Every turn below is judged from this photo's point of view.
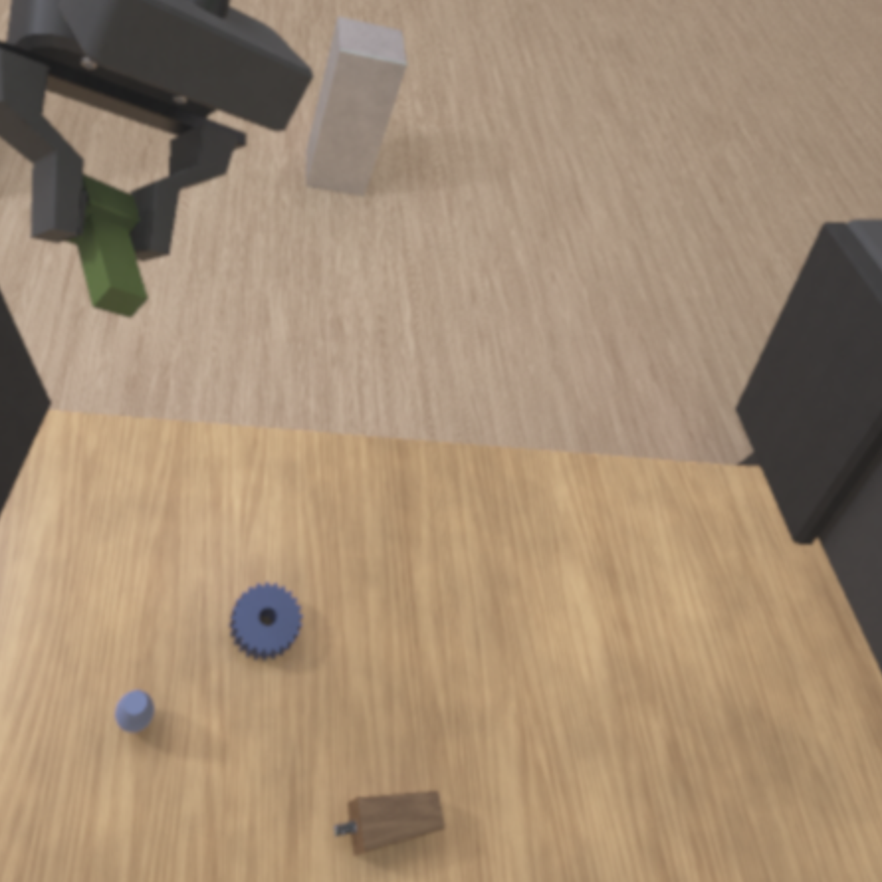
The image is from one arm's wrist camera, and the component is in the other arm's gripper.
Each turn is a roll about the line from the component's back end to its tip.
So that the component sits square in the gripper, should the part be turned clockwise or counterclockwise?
counterclockwise
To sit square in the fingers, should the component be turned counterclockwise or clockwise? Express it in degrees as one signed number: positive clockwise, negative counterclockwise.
-9
